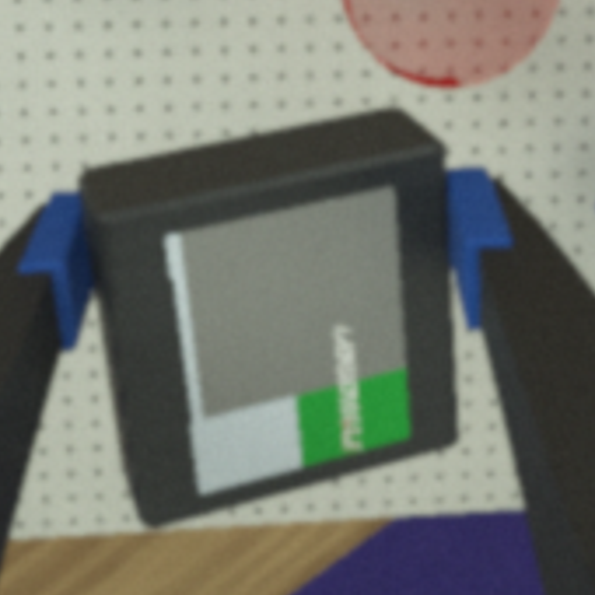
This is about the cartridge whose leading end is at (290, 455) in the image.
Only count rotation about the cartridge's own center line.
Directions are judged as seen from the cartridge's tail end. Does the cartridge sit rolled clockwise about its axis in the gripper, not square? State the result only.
no

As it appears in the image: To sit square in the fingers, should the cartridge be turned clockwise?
yes

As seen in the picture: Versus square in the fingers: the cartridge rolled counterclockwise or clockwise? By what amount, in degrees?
18 degrees counterclockwise

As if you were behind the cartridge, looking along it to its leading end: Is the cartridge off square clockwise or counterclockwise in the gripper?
counterclockwise
